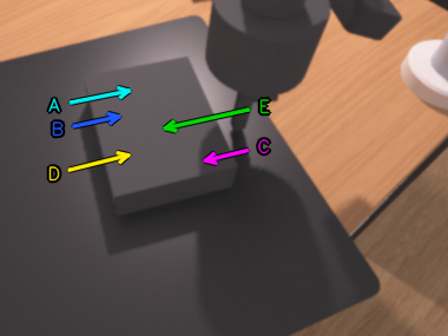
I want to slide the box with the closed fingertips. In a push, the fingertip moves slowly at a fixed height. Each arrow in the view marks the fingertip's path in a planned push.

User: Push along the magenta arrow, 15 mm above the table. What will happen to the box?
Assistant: It slides, and turns clockwise by about 10° (seen from above).

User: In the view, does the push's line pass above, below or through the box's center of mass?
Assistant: Below it

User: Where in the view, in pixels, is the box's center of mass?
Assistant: [155, 129]
